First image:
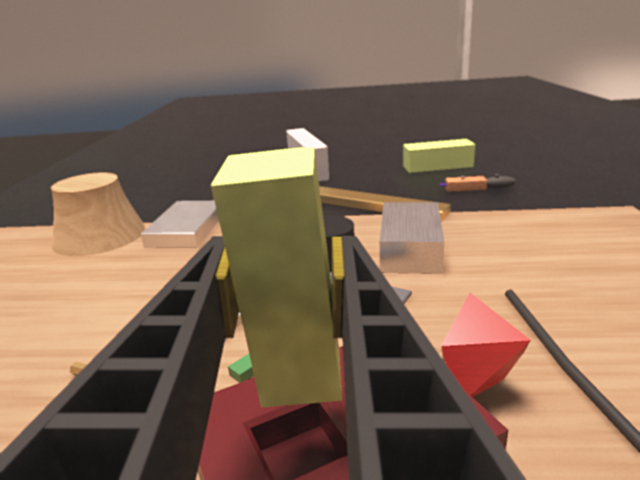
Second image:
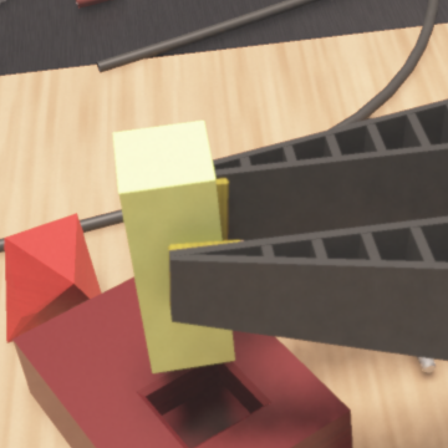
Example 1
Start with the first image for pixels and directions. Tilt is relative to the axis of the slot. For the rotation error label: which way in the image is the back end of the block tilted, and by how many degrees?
Left, 3°

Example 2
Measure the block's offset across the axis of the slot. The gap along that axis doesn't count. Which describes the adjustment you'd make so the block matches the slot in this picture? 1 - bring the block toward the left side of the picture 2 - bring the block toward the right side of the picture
1

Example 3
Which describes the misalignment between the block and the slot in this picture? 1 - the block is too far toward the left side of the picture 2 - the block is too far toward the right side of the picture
2

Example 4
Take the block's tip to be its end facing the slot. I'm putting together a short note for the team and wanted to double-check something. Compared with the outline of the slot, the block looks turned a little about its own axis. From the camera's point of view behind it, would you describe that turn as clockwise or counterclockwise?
Clockwise

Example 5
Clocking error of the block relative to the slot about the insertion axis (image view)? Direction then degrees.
CW 26 deg
